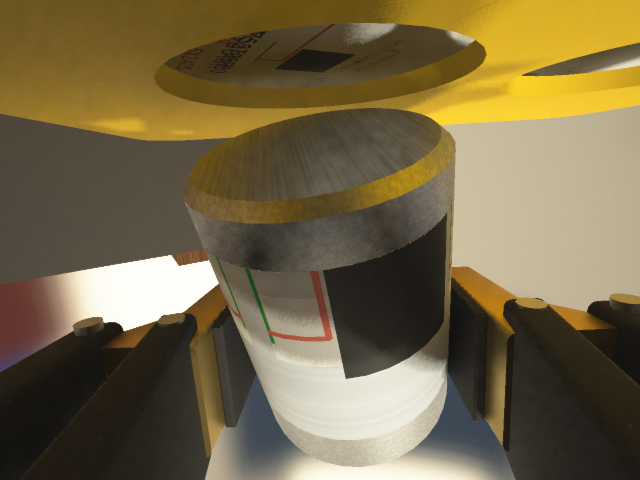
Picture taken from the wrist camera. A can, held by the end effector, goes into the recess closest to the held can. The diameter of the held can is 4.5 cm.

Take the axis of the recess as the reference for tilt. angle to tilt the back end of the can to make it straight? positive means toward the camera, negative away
+20.5°
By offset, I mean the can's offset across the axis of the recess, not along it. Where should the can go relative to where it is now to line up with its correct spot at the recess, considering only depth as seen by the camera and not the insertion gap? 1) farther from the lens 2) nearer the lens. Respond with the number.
2
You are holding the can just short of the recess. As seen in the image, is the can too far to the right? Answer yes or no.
No
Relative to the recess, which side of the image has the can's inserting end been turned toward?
Left
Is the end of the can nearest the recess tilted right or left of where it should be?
left
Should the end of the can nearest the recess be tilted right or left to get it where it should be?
right
